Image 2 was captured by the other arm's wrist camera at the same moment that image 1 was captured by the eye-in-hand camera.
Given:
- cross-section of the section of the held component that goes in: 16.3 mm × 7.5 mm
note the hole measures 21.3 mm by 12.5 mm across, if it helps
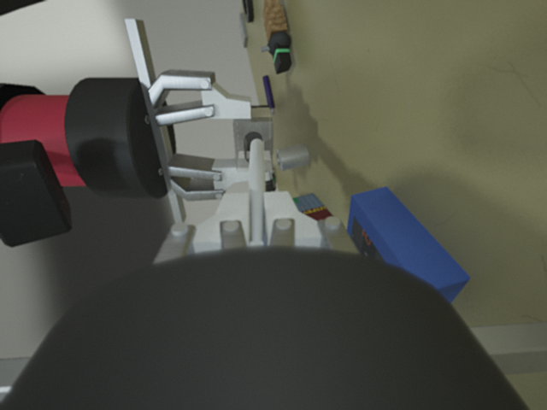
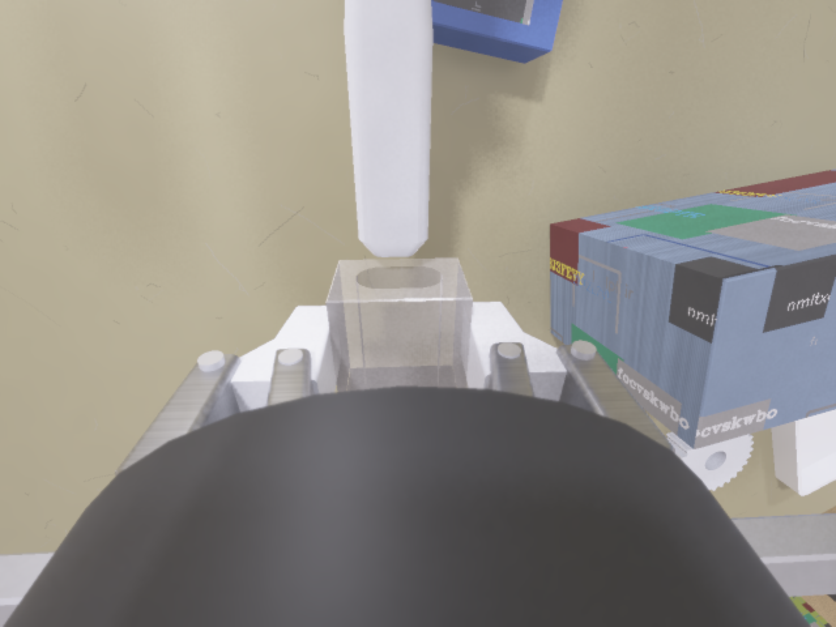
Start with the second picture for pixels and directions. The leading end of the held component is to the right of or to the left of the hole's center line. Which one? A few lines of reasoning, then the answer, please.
Leading end at [393, 253], hole at [399, 276]
Gap along the axis ≈ 5.4 mm
Pushed straight in, it lands at [394, 273]
Its miss has a component of 4.9 px to the left
Scale that way ≈ 4.05 px/mm
Offset = 4.9 / 4.05 = 1.2 mm
Answer: left

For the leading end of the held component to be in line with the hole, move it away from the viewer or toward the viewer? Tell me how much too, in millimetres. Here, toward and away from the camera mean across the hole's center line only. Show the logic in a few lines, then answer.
The second picture: leading end at [393, 253], hole at [399, 276]
The first picture: leading end at [257, 149], hole at [253, 148]
Let g be the gap along the axis, d the offset away from the second picture's camera, and s the offset to the right in the second picture
s ≈ -1.2 mm
In the second picture it looks 5.8 mm out along the axis: 0.91 g + 0.42 d = 5.8
In the first picture it looks 2.0 mm across the axis (right is positive): 1.0 d + 0.02 s = 2.0
Solving: g = 5.4 mm, d = 2.0 mm
Answer: toward, 2.0 mm

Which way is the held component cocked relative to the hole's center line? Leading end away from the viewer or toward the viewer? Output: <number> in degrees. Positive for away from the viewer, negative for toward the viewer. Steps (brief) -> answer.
If it were straight, the held component would be seen about 68° from end-on
It's seen about 67° from end-on
Its tail end leans 68 - 67 = 1° toward the viewer, so its leading end points away from the viewer
Answer: 1

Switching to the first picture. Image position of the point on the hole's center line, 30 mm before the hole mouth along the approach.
[254, 169]

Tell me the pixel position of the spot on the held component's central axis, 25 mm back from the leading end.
[257, 167]

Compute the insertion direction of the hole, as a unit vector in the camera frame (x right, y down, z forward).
[-0.07, -0.55, 0.83]

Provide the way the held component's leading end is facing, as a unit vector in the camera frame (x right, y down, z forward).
[-0.05, -0.55, 0.83]

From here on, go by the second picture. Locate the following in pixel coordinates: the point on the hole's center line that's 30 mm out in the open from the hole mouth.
[396, 144]

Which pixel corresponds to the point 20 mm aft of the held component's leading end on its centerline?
[391, 167]

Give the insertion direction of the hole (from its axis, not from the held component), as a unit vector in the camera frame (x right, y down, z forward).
[0.00, 0.86, 0.51]

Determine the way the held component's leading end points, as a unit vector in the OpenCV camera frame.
[-0.01, 0.85, 0.52]

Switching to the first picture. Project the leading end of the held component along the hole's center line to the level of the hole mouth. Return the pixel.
[257, 146]
